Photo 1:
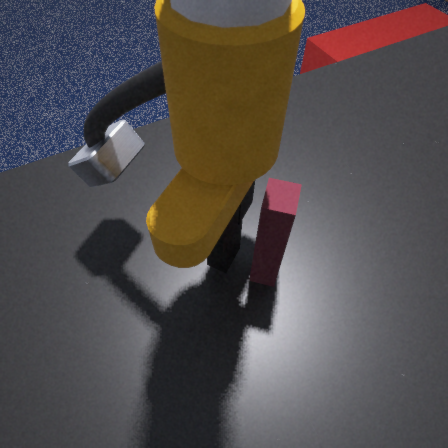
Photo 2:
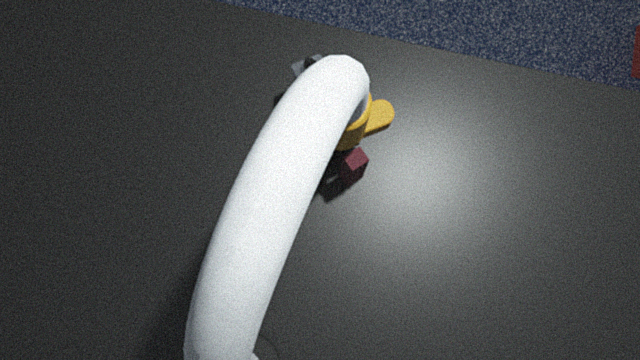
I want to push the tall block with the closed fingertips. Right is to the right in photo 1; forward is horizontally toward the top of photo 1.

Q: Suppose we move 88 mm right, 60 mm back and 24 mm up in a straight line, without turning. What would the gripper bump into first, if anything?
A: The tall block
